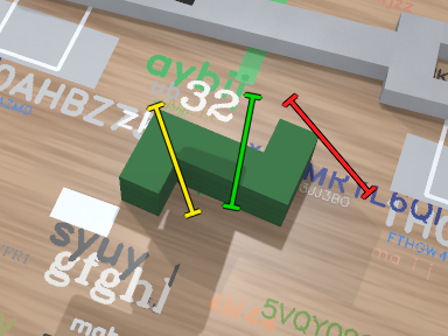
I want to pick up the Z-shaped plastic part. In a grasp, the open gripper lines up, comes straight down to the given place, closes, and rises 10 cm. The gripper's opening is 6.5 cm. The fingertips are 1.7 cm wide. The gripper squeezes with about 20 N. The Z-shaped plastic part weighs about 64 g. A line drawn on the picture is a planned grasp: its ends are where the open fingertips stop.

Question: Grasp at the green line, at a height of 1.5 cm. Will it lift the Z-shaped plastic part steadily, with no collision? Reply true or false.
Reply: true
